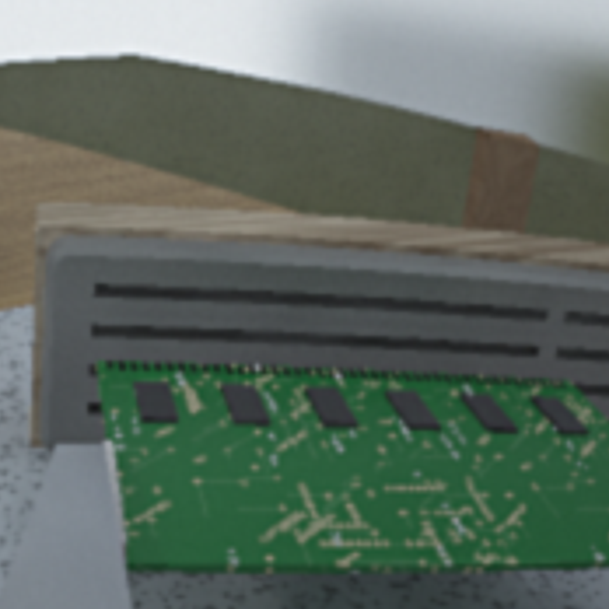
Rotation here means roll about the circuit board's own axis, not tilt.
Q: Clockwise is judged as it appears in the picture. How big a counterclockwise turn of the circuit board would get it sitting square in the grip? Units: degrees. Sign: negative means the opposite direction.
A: +1.5
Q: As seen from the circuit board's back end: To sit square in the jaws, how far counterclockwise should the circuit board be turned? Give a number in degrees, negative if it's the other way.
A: +1.5
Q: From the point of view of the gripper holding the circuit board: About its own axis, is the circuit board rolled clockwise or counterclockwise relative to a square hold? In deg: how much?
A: 1.5° clockwise
